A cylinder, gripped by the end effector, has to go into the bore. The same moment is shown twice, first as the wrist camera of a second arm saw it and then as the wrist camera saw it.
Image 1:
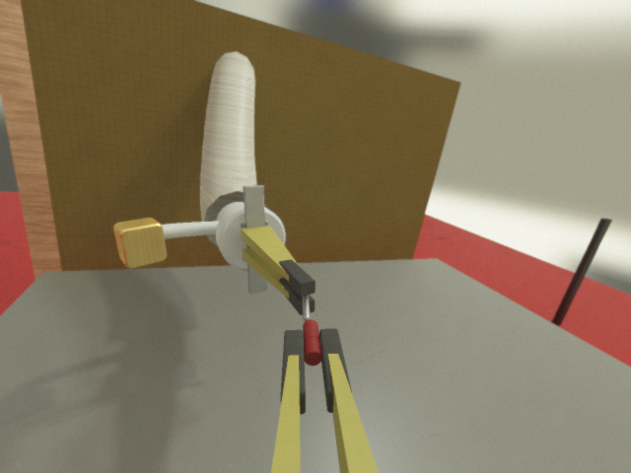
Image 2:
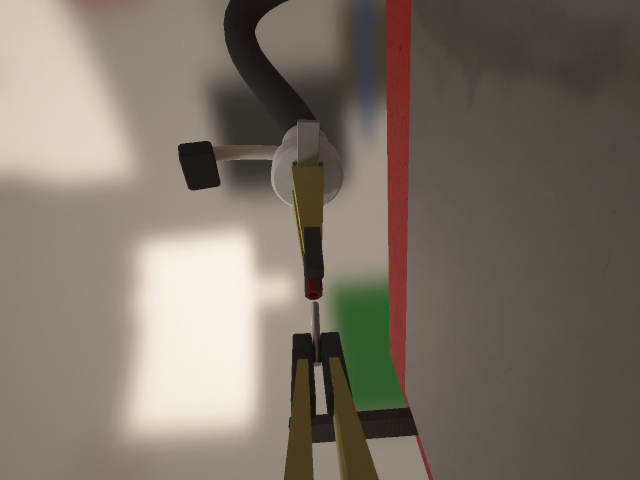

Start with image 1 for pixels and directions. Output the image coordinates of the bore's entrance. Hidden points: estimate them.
(310, 326)
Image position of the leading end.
(306, 320)
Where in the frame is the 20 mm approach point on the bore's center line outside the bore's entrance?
(308, 305)
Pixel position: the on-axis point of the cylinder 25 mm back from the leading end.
(305, 296)
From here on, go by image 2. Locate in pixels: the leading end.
(314, 302)
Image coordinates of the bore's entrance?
(313, 295)
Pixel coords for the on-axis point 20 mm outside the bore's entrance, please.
(315, 327)
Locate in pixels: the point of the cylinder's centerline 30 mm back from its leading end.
(316, 354)
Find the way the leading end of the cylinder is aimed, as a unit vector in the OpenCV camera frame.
[-0.04, -0.66, 0.75]
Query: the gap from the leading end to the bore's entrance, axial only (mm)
6 mm
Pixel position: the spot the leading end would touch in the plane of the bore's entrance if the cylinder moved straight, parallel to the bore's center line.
(314, 293)
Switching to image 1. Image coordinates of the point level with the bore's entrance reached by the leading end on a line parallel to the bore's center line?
(307, 327)
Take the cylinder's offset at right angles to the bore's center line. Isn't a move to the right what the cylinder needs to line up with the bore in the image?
Yes
